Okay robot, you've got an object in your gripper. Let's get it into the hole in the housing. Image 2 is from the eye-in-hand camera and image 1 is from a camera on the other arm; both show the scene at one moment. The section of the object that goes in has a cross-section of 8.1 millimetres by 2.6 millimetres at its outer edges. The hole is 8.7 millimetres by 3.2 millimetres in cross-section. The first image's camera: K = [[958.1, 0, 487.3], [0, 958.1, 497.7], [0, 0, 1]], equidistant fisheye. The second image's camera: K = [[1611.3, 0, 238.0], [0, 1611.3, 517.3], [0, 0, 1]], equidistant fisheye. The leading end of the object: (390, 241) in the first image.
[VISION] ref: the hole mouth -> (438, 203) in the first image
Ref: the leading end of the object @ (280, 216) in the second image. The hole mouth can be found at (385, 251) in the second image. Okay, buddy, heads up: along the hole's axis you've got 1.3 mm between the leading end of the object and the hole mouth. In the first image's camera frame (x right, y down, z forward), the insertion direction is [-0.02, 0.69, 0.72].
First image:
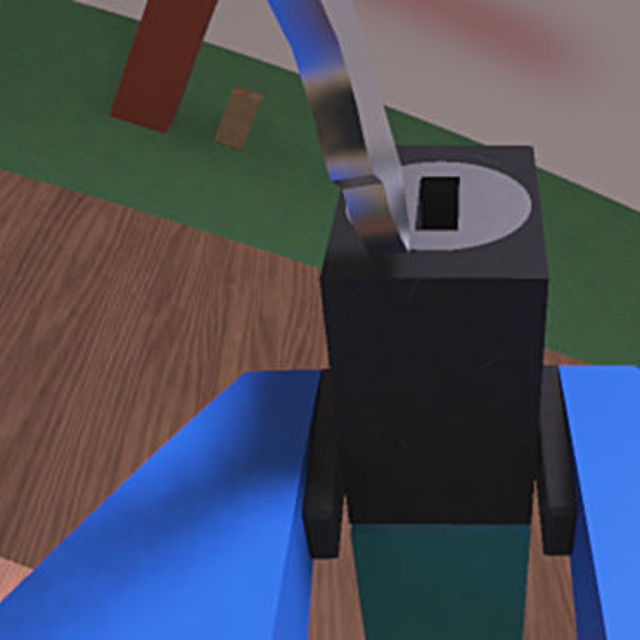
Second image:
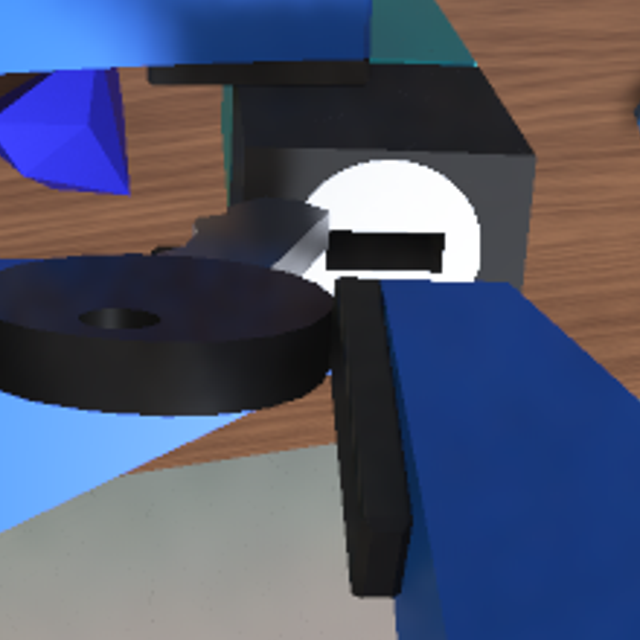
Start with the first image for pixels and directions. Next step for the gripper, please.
Swing the object's rear end 10.4° right and 15.0° farther from the camera, pivoting on its tip. Move the object 4 mm right and 8 mm farther from the camera. Then slide it straight in.
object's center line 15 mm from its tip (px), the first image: (334, 70)
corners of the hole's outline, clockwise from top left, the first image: (420, 177), (459, 177), (458, 231), (414, 231)
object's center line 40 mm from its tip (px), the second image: (110, 362)
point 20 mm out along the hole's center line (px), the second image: (422, 371)
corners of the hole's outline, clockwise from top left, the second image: (327, 229), (445, 232), (442, 272), (325, 270)
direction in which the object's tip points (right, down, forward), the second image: [0.23, -0.35, 0.91]
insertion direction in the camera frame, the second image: [-0.03, -0.52, 0.86]
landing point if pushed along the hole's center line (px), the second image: (279, 210)
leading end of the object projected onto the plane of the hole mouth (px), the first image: (391, 257)
